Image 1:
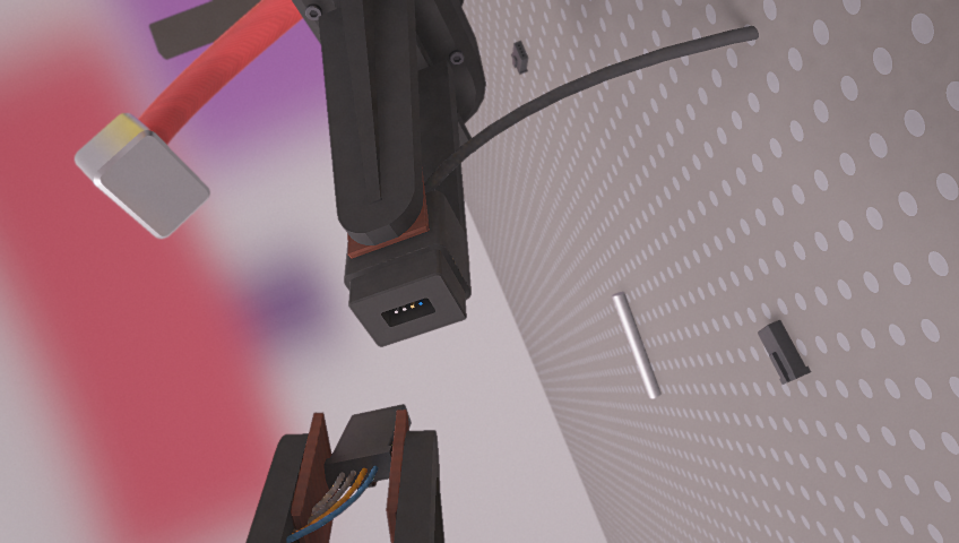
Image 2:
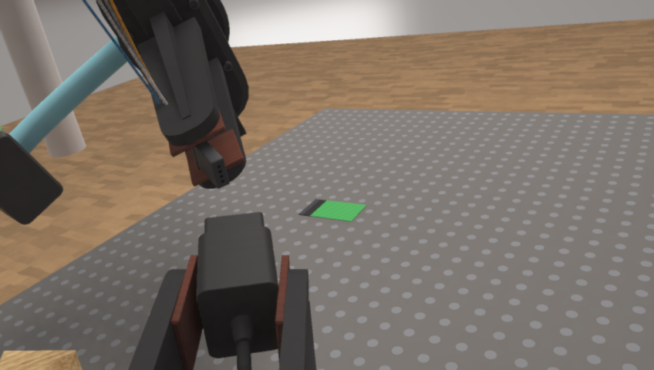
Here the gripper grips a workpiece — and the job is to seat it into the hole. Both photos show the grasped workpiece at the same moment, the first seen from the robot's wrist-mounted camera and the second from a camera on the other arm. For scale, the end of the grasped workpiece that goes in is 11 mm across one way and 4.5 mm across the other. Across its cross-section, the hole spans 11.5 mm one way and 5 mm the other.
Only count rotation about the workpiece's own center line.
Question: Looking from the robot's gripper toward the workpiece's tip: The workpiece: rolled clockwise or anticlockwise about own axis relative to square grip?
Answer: anticlockwise
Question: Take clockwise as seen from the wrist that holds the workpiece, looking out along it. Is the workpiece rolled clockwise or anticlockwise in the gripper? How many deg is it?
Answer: 14° anticlockwise
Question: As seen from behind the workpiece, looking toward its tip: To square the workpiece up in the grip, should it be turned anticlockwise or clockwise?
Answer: clockwise
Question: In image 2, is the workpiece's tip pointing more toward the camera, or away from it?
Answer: toward
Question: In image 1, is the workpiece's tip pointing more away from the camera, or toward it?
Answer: away
